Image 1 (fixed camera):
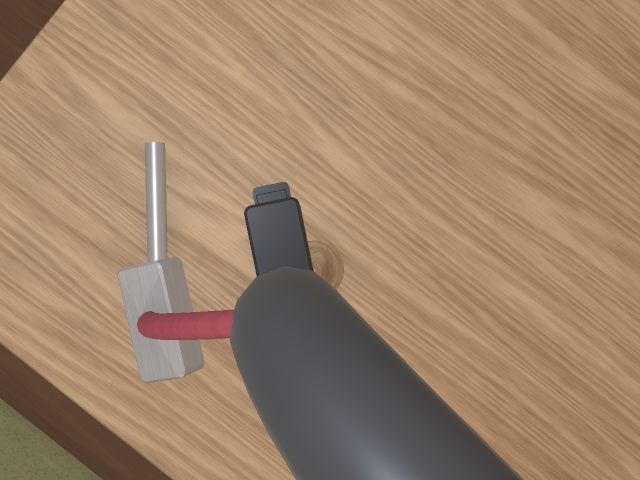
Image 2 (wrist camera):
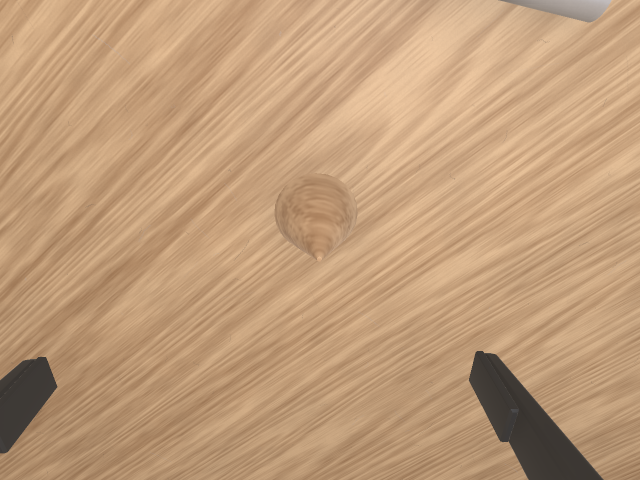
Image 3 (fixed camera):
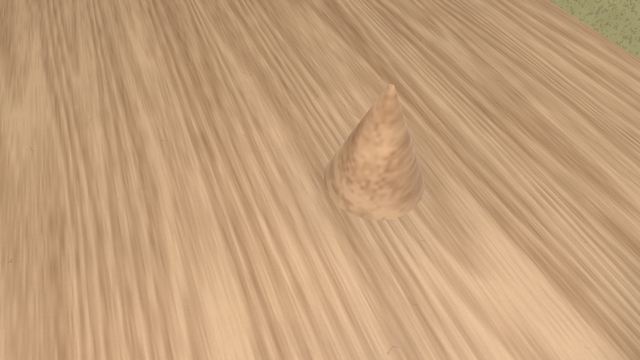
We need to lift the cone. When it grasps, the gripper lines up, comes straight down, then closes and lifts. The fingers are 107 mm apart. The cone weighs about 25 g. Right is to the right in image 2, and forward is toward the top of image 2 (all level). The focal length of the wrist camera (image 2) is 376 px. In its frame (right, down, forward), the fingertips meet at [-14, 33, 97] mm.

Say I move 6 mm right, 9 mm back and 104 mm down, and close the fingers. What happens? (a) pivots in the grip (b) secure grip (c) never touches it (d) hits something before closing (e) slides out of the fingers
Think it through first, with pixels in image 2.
Open fingertips: [192, 234] and [399, 233]
Their height above the table: 37 mm
Way in: clear.
The fingers overlap it by 22 mm from their tips.
Width at the pads: 19 mm
Once gripped, the pads press on it about 25° from head-on.
Weight: about 25 g
Center of mass: [316, 223], 3 mm horizontally from the middle of where it's gripped
The pads can hold that.
Answer: b
